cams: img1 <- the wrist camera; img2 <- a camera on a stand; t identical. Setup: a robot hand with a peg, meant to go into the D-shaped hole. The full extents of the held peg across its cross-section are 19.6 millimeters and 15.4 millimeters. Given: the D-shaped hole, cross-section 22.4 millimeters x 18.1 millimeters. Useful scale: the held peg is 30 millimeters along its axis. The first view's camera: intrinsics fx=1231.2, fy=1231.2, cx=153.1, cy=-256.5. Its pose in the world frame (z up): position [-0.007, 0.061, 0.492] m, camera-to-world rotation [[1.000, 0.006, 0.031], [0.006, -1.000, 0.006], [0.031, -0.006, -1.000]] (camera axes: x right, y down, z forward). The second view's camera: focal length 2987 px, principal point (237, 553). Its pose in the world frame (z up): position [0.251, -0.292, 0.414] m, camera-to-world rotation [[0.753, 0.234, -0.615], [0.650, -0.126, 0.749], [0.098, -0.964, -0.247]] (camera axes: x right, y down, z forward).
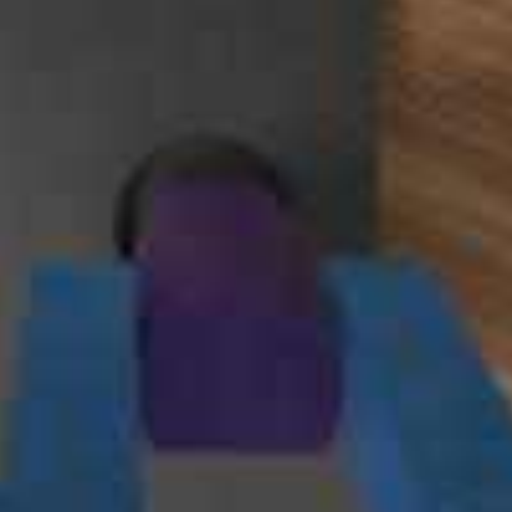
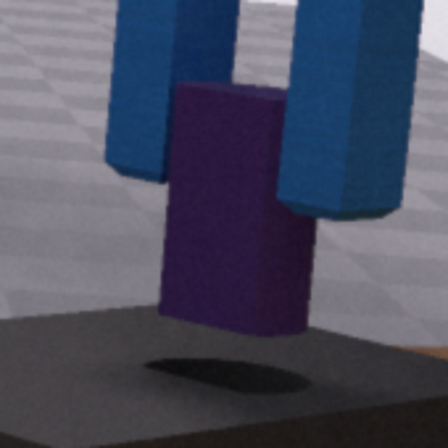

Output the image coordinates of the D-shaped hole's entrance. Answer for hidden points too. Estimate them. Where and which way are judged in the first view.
(205, 226)

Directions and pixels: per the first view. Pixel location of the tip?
(217, 259)

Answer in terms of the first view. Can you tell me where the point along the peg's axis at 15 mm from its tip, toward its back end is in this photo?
(227, 318)

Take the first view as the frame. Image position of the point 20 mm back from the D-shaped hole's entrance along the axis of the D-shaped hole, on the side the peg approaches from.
(218, 298)

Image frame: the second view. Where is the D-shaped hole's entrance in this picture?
(227, 375)

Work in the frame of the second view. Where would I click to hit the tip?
(232, 322)

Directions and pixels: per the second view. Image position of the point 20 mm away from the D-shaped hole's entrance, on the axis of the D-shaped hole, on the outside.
(242, 223)

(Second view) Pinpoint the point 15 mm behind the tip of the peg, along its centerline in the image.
(242, 207)

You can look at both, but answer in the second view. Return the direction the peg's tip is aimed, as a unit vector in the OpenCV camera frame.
[-0.09, 0.97, 0.24]

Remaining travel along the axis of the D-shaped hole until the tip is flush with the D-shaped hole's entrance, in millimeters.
7.3 mm

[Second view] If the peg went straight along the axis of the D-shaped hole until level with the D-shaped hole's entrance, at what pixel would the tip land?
(226, 377)

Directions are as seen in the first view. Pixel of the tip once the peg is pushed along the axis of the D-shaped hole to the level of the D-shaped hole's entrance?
(212, 234)

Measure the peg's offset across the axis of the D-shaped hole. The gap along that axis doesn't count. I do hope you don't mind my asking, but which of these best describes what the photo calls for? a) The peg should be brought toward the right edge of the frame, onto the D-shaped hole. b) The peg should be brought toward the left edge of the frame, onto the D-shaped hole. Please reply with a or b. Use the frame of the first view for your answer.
b

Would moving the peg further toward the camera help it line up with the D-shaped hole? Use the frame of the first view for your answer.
Yes

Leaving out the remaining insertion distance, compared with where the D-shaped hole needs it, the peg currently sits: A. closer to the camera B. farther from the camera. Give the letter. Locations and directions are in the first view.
B

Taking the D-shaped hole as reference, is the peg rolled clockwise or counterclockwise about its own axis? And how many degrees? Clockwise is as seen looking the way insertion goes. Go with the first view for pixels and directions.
0°

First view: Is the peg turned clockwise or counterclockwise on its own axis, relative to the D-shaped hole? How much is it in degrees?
0°

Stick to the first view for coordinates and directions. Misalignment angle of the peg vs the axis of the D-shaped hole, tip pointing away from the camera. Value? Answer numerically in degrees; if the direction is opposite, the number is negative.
0
